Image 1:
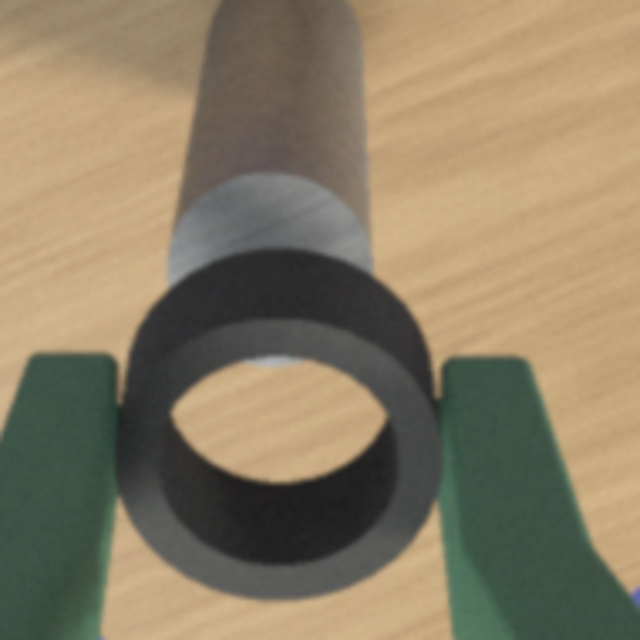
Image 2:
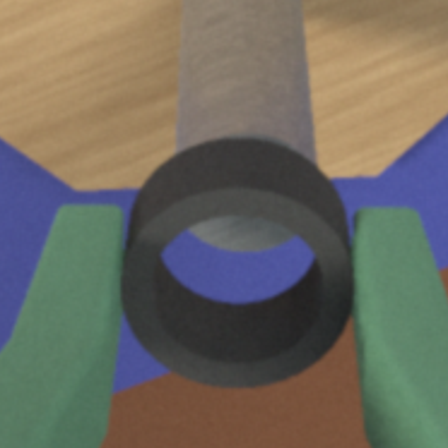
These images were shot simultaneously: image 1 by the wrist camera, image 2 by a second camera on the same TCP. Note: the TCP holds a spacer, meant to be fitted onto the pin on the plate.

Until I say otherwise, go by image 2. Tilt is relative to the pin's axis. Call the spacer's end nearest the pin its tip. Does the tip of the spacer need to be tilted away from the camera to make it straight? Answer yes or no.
no

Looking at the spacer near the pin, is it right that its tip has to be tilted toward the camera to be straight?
Yes

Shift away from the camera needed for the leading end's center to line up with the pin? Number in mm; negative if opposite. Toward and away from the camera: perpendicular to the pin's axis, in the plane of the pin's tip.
4
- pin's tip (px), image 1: x=269, y=270
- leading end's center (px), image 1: x=279, y=383
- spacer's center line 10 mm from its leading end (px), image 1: x=278, y=455
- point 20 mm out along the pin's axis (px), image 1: x=262, y=377
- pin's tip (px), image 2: x=246, y=193
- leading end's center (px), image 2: x=238, y=233
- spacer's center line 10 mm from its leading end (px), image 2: x=237, y=285
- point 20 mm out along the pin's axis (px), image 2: x=249, y=304
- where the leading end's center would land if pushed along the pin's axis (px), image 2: x=237, y=166
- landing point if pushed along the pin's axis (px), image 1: x=282, y=315

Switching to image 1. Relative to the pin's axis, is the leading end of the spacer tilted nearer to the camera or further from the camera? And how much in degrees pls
nearer, 6 degrees

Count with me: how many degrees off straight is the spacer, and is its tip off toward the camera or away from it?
6 degrees, toward the camera.

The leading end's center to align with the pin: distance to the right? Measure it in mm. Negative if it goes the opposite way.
-1

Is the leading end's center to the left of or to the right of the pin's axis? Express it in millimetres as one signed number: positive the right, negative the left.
1
